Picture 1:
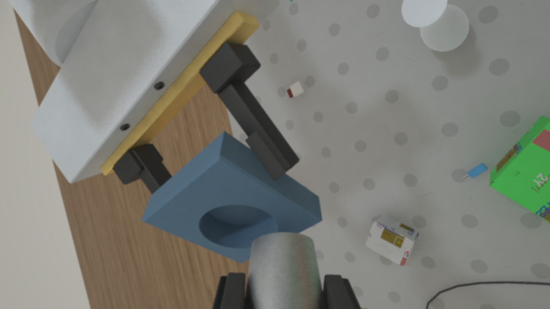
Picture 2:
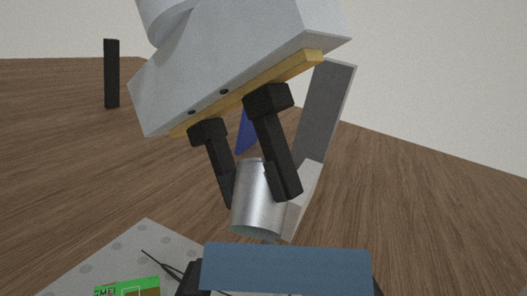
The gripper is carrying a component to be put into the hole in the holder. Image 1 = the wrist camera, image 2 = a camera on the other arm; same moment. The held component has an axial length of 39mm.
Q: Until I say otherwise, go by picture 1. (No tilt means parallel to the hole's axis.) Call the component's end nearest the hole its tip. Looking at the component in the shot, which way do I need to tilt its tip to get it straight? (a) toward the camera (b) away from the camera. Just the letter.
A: b

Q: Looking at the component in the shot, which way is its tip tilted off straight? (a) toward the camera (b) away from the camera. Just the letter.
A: a

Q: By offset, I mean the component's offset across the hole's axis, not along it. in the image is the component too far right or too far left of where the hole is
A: too far right

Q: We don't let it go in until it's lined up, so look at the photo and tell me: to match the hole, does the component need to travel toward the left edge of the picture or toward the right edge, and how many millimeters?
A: Toward the left edge, 23 mm
